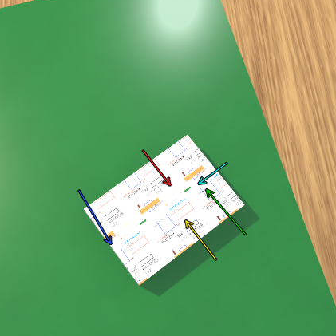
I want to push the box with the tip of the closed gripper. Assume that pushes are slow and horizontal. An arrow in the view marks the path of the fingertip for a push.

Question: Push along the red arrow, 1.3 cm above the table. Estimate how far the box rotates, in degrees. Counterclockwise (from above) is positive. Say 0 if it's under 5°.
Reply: -22
